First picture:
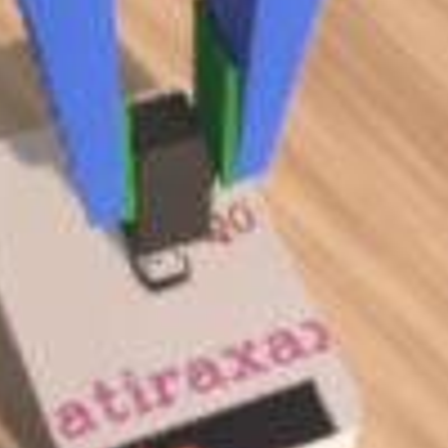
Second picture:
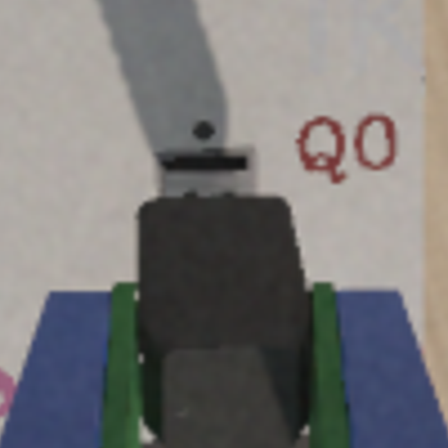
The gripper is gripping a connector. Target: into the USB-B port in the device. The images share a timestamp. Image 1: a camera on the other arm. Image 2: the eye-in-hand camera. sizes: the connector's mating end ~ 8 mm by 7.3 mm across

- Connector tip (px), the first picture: x=161, y=260
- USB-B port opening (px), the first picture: x=161, y=267
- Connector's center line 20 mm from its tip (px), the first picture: x=161, y=191
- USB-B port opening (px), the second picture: x=207, y=191
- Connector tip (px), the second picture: x=207, y=205
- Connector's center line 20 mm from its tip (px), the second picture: x=218, y=298
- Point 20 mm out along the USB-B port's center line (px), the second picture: x=211, y=290
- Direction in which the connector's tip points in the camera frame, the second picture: [-0.06, -0.46, 0.89]
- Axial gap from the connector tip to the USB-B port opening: 2.7 mm
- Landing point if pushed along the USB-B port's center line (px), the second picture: x=207, y=193
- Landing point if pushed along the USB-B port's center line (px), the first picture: x=161, y=268

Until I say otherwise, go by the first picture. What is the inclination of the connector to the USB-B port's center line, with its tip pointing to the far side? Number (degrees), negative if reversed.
-3

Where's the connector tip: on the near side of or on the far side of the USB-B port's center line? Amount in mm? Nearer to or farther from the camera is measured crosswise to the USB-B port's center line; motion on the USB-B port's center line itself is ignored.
0.2 mm to the near side

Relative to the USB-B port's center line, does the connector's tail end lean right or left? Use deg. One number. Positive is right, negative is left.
1
